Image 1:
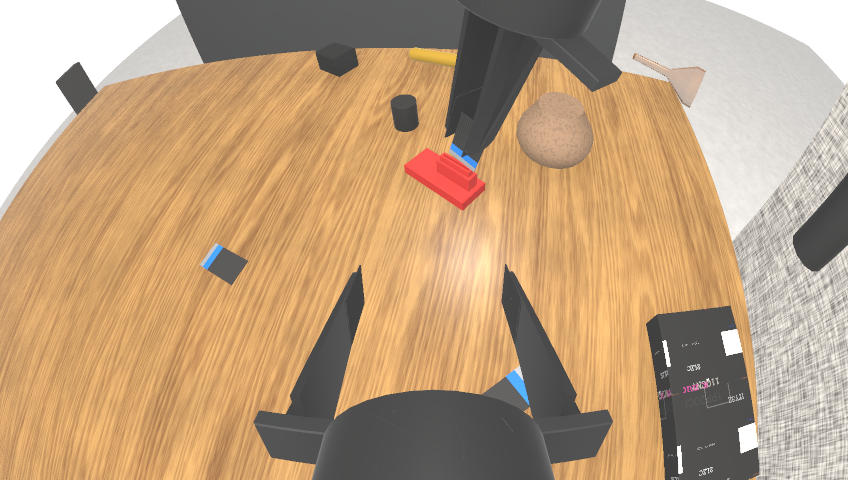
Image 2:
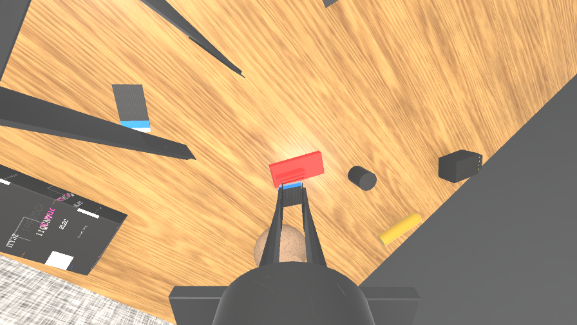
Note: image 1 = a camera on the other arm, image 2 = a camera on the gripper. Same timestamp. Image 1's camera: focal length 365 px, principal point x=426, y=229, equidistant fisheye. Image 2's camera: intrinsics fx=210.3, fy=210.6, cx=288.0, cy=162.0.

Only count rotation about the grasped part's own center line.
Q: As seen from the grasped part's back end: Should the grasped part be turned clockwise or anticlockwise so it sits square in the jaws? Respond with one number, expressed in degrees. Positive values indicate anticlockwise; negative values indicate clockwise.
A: -13
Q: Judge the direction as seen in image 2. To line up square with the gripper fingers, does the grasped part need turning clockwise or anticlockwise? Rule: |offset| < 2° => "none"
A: Clockwise
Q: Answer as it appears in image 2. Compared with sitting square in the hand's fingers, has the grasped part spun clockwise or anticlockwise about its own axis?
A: Anticlockwise
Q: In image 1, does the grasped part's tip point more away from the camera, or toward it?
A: Away
